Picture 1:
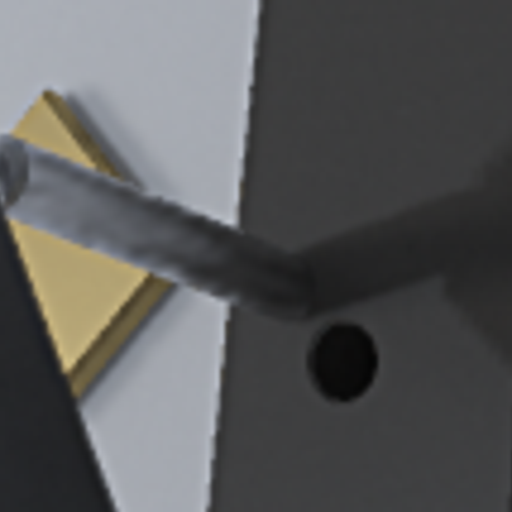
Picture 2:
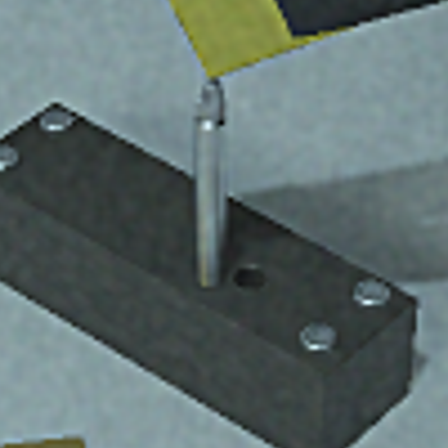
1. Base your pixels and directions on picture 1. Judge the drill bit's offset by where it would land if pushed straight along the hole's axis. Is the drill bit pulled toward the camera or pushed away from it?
pushed

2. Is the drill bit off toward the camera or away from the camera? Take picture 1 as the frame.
away from the camera

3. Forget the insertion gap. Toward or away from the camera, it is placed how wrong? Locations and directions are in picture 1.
Too far away from the camera

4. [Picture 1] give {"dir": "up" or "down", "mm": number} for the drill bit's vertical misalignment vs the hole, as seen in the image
{"dir": "up", "mm": 3.3}
